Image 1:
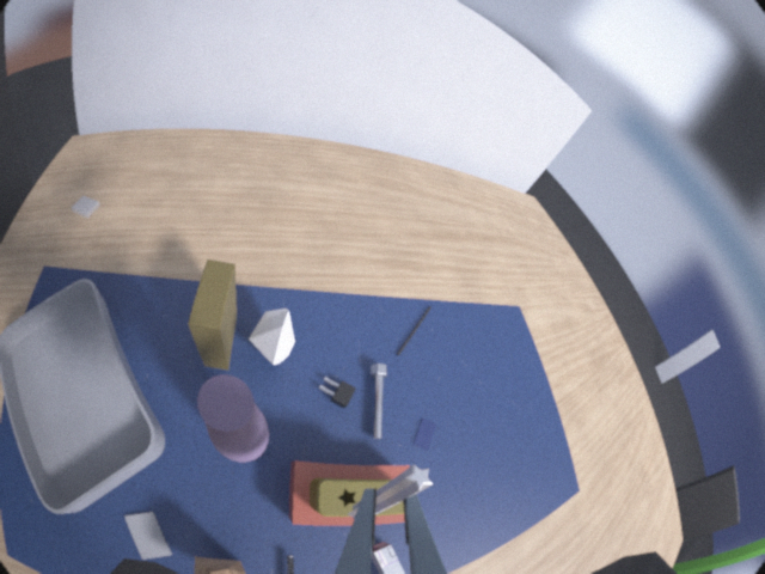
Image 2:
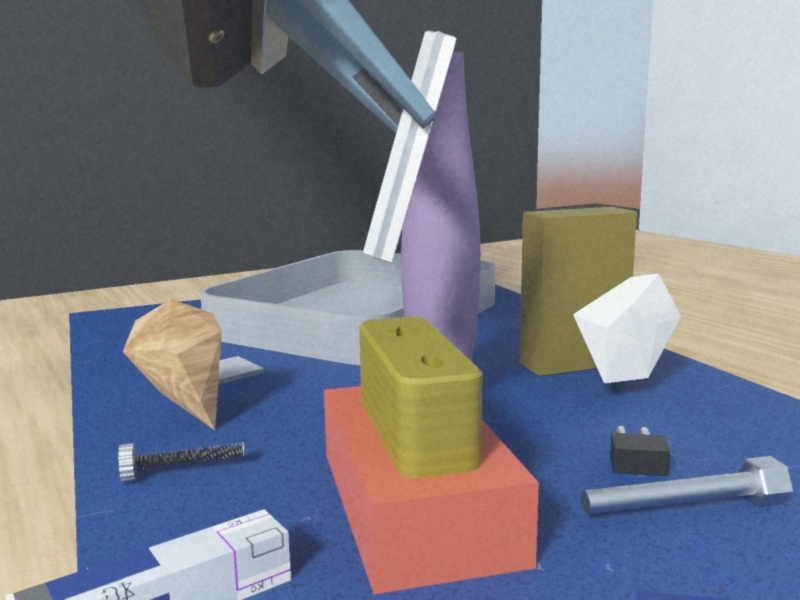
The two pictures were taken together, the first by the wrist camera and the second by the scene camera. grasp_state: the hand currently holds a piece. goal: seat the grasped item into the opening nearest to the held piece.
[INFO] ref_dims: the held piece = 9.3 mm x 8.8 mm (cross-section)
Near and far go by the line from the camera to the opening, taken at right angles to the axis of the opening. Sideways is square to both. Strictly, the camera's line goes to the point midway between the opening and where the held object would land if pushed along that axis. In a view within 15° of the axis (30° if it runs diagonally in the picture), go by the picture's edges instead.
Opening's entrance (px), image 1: [347, 497]
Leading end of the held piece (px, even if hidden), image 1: [356, 514]
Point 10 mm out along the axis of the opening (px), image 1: [353, 499]
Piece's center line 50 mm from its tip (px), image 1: [400, 489]
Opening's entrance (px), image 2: [404, 331]
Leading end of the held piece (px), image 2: [378, 258]
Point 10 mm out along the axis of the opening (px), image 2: [404, 298]
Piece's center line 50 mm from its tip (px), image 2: [426, 89]
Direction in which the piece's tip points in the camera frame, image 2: [-0.28, 0.95, 0.17]
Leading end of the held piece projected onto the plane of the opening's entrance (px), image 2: [380, 331]
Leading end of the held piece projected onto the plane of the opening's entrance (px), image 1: [344, 509]
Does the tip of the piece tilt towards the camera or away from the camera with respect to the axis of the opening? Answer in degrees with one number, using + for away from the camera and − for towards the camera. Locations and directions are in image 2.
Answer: -4
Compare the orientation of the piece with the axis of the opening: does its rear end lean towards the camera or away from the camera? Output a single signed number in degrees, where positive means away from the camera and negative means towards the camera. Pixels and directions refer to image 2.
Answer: 4
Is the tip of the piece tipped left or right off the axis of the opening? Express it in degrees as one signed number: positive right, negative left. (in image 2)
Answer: -17
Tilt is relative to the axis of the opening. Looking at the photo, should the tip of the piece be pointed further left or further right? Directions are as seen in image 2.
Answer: It should be pointed further right.
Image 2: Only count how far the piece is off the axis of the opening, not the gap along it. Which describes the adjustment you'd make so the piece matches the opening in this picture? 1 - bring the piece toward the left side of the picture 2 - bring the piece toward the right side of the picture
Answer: 2
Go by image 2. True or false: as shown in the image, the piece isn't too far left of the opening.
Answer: False
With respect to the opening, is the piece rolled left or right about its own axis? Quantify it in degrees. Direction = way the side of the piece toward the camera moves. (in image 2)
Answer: 0°
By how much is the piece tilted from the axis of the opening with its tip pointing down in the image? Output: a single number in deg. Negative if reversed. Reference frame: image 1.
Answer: 17
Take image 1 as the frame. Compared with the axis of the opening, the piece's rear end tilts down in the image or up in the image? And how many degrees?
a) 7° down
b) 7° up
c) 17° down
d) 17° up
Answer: d
